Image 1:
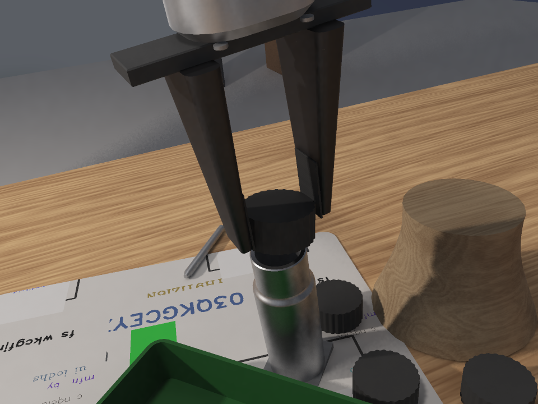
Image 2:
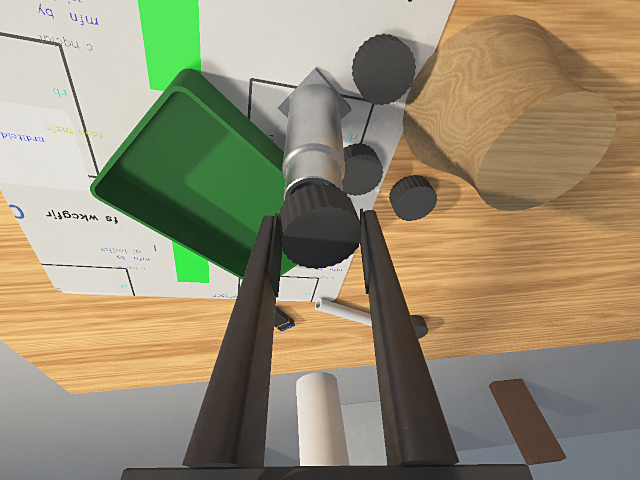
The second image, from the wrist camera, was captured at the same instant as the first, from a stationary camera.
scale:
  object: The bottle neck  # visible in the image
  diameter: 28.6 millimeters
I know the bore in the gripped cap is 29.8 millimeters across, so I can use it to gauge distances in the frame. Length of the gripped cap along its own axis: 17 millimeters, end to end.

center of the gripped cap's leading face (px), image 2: (316, 216)
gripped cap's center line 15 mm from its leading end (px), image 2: (322, 237)

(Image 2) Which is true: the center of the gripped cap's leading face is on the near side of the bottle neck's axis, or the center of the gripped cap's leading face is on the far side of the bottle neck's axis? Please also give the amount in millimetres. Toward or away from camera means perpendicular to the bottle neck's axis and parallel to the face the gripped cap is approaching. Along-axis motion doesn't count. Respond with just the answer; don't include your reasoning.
far side, 1.1 mm

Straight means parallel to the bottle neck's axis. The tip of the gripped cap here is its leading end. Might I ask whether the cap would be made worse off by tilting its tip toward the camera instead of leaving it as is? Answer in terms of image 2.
No
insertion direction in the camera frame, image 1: [0.14, 0.80, 0.59]
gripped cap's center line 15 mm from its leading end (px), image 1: (277, 207)

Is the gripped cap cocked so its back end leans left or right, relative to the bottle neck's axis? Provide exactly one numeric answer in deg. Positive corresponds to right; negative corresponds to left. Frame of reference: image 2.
9
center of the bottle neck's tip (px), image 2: (313, 200)
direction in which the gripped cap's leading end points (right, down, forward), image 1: [0.04, 0.89, 0.45]
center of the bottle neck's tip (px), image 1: (277, 249)
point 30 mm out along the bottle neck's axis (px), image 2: (313, 249)
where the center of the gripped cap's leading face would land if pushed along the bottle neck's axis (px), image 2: (316, 202)
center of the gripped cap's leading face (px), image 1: (278, 235)
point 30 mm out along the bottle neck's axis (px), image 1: (269, 201)
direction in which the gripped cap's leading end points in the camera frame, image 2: [-0.17, -0.67, 0.72]
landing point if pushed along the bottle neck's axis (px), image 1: (281, 250)

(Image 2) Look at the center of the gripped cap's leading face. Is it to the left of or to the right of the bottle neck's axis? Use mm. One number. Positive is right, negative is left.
1.4

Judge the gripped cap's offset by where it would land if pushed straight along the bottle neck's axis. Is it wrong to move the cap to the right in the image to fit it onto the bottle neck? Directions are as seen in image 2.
Yes
